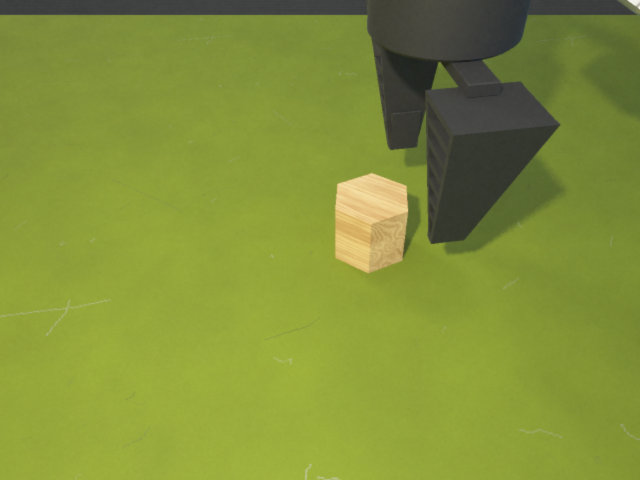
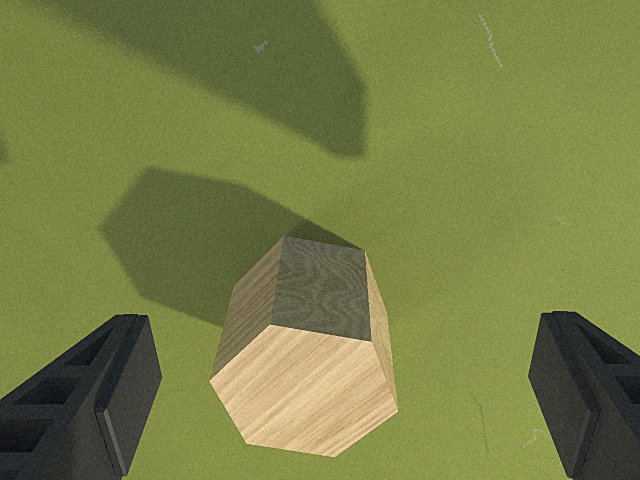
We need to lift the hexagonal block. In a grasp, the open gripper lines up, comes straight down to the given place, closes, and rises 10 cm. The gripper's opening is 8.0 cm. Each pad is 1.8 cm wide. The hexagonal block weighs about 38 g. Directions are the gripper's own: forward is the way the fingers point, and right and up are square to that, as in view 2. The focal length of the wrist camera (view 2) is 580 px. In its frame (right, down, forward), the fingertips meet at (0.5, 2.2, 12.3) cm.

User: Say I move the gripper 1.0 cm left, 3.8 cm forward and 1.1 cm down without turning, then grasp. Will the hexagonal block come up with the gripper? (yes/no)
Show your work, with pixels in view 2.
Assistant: Open fingertips: (163, 286) and (450, 284)
Their height above the table: 1.4 cm
Way in: clear.
The fingers overlap it by 2.7 cm from their tips.
Width at the pads: 4.2 cm
Once gripped, the pads press on it about 30° from head-on.
Weight: about 38 g
Center of mass: (308, 342), 1.6 cm horizontally from the middle of where it's gripped
The pads can hold that.
Answer: yes

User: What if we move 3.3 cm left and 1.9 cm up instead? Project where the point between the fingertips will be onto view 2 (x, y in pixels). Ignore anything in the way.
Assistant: (172, 273)
